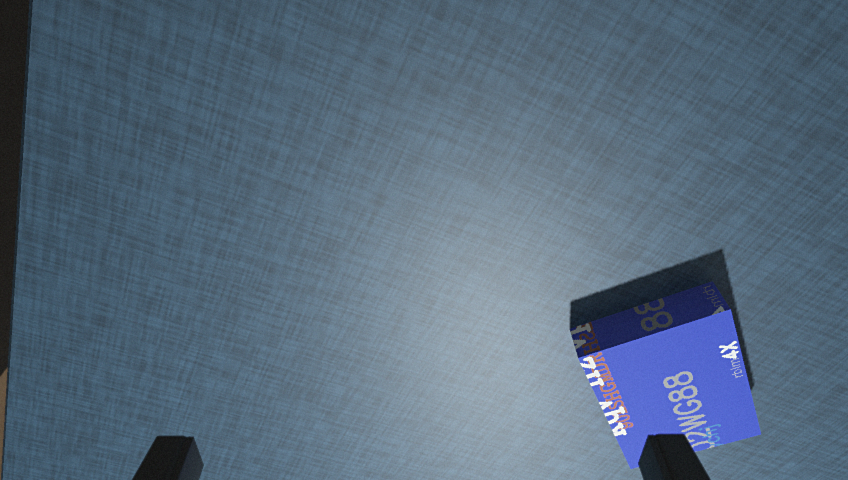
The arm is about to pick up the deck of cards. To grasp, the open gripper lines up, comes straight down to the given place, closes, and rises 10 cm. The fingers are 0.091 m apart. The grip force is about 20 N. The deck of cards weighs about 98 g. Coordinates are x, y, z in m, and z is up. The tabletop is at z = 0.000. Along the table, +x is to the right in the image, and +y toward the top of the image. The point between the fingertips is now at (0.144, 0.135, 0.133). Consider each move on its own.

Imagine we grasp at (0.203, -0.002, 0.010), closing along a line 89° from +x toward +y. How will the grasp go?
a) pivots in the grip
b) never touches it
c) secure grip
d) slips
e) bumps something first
b

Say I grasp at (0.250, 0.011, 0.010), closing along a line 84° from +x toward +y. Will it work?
No

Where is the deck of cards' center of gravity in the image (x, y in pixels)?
(668, 383)

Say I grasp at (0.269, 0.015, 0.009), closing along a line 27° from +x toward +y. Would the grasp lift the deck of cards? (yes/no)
yes

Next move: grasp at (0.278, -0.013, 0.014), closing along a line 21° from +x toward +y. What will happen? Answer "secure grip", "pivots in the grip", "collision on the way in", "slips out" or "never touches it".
secure grip

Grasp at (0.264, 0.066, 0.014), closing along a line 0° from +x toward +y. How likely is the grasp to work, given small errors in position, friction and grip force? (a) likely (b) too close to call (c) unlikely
c
